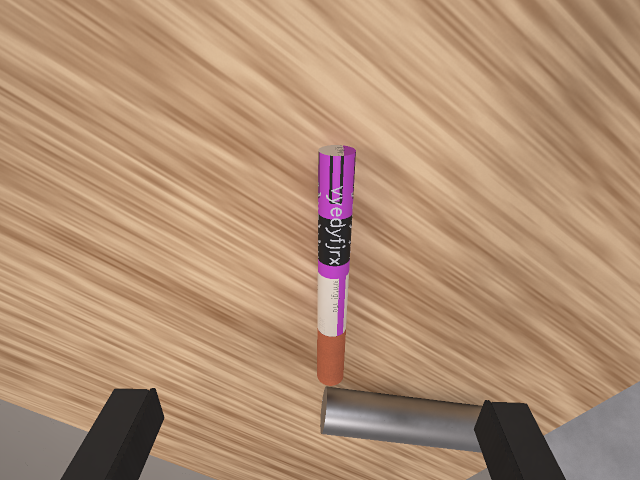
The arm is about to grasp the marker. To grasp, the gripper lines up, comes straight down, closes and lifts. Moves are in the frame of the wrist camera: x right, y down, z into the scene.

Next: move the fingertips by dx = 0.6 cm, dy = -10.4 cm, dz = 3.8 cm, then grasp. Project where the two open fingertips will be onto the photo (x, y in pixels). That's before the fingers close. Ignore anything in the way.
(216, 109) and (454, 116)

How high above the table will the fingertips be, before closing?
0.5 cm

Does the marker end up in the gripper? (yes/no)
no
